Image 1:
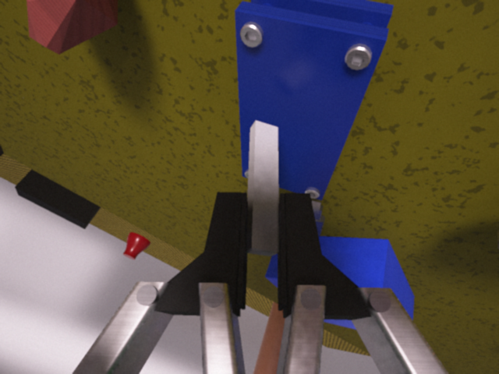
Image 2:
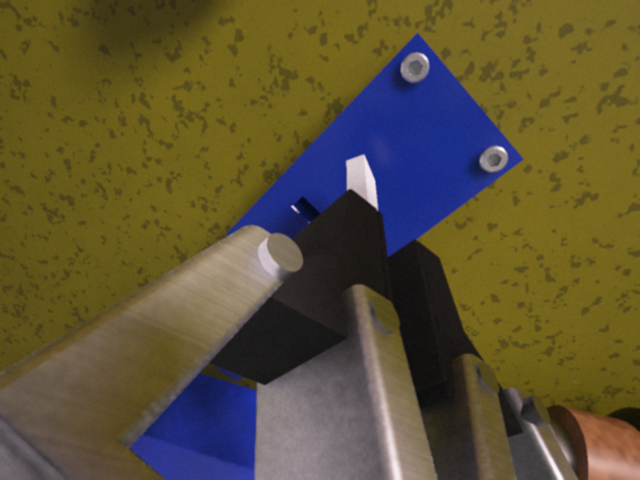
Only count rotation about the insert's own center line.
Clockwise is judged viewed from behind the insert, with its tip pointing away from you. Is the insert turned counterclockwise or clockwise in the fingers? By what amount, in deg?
25 deg clockwise

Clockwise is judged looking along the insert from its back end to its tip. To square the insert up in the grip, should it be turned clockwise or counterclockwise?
Counterclockwise

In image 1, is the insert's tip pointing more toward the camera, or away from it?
Away

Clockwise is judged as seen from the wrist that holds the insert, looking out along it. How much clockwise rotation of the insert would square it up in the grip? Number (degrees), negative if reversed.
-25
